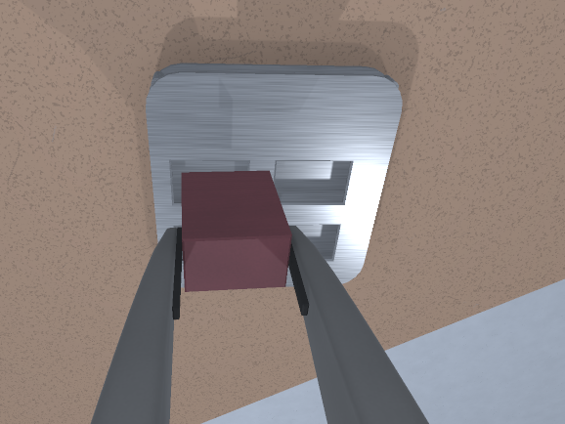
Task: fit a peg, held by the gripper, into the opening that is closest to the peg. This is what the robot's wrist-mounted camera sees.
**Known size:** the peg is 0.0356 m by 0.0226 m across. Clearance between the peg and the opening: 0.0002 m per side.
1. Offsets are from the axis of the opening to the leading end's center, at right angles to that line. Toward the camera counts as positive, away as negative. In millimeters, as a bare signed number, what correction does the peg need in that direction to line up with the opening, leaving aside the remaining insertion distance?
-10.7
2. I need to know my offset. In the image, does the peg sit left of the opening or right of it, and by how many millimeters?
Right of it, 6.6 mm
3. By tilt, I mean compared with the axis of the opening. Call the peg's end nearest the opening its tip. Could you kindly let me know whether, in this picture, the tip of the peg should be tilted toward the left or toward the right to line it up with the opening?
The tip should be tilted toward the right.
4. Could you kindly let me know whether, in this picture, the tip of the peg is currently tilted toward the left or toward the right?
The tip is tilted toward the left.
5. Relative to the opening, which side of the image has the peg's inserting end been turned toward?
Left
